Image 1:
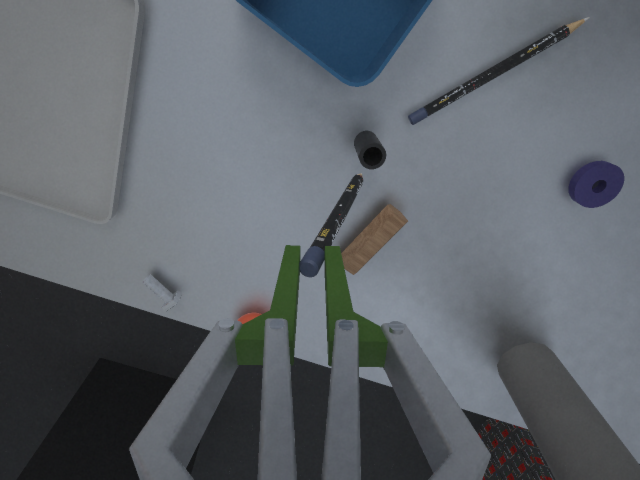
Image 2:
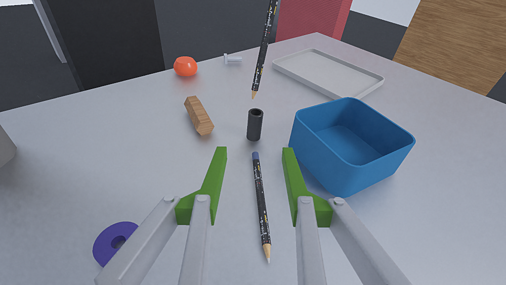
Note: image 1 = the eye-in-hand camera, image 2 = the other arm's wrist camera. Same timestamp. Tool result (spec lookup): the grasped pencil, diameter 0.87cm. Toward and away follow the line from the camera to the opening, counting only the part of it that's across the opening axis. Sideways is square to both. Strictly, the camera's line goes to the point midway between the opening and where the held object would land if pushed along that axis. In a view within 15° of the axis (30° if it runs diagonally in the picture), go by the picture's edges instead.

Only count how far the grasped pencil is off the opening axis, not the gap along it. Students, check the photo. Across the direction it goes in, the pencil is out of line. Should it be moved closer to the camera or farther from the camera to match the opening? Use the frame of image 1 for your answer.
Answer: Closer
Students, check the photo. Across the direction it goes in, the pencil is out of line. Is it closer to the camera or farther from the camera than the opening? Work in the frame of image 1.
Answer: Farther
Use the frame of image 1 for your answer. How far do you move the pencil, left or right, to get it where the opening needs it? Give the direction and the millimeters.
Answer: 12.2 mm right
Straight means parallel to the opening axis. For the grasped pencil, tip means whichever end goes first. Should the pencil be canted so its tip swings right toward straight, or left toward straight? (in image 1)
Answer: Left
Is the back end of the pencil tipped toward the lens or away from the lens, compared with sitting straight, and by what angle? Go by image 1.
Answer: Toward the lens, 7°
